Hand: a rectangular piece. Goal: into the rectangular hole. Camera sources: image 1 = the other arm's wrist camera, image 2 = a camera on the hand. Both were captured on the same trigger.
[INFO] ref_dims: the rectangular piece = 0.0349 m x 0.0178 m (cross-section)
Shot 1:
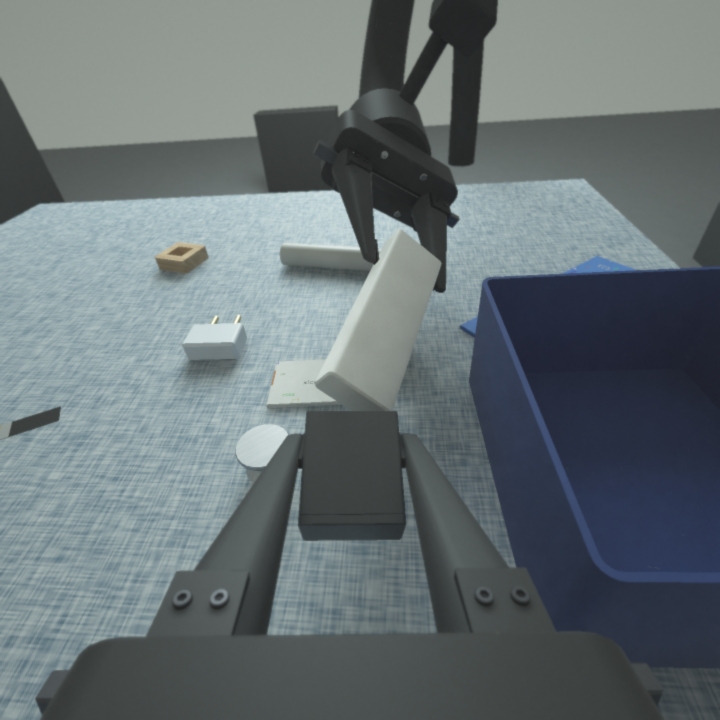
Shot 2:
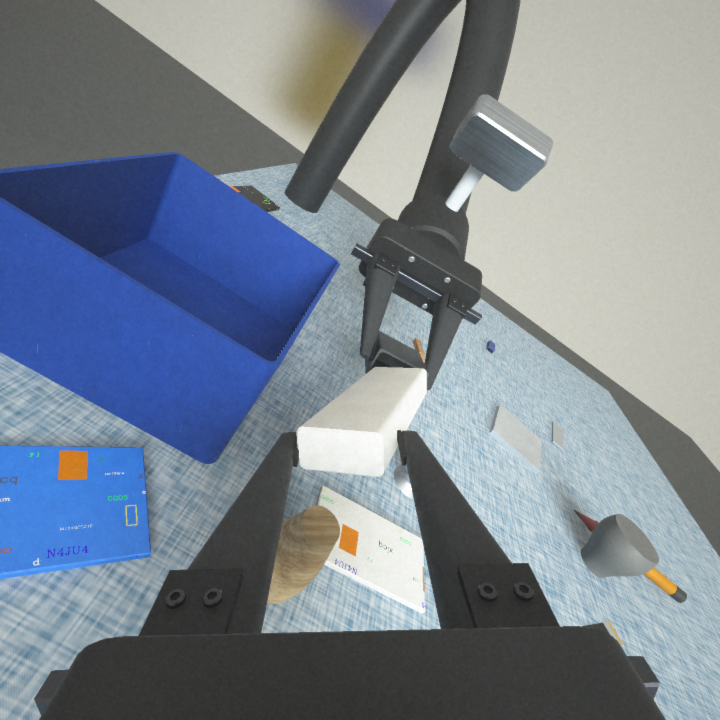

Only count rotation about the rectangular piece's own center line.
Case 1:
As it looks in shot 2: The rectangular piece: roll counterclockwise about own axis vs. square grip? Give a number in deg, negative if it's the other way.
2

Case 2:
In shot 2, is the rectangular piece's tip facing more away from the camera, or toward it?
Away
